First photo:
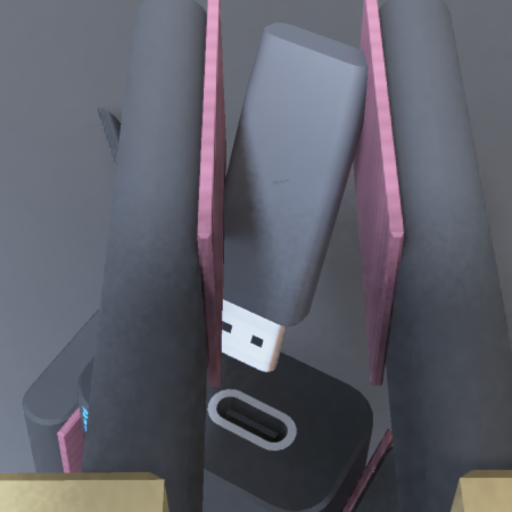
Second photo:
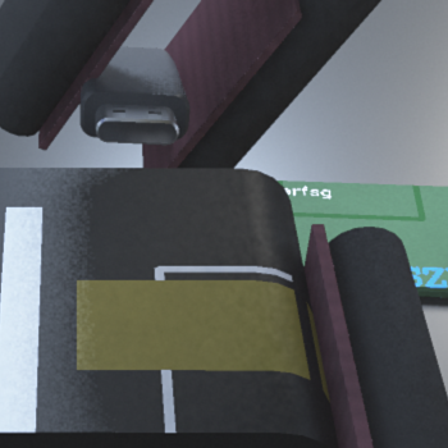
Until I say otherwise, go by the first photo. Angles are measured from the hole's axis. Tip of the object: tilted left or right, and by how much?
Left by 10°

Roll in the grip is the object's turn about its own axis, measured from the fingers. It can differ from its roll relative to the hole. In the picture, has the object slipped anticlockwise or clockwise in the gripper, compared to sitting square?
clockwise

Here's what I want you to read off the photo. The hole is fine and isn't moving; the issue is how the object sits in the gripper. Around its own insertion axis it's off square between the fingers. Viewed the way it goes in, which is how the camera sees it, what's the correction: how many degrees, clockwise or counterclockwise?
25 degrees counterclockwise

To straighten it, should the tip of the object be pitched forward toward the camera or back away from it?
The tip should be pitched back away from the camera.

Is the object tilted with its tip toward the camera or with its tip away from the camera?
It's tilted 19° with its tip toward the camera.

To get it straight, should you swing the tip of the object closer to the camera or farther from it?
farther

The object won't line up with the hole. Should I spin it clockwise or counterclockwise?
Spin it 2° clockwise.

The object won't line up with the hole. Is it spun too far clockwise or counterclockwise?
It's spun 2° too far counterclockwise.

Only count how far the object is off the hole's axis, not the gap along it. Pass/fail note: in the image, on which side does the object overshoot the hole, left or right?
Left

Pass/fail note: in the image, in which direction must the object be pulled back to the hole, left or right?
Right

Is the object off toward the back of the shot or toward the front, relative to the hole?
Toward the front

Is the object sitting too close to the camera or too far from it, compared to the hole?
Too close
